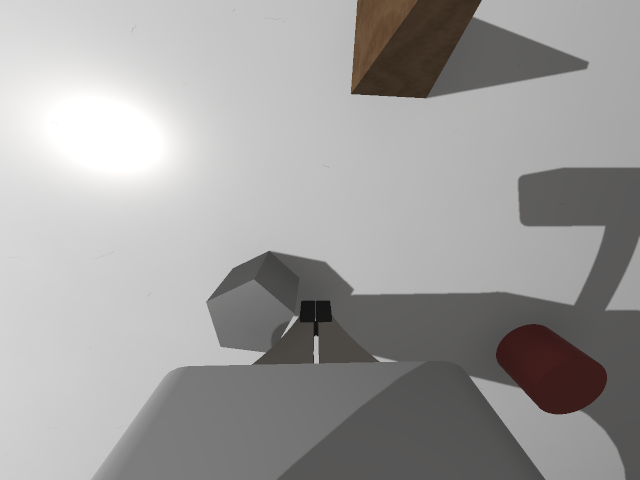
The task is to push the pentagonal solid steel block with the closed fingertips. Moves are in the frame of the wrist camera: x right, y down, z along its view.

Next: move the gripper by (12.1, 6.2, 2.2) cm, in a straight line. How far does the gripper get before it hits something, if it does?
All the way

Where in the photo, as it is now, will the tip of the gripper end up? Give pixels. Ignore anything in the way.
(465, 374)

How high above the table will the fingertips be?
0.8 cm
